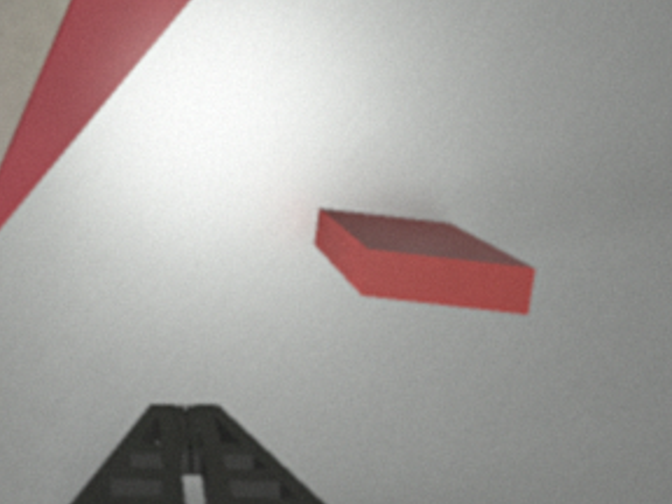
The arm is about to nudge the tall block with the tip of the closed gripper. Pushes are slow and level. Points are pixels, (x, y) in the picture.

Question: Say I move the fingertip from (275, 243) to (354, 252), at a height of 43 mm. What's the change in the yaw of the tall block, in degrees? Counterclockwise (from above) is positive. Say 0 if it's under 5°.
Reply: 0
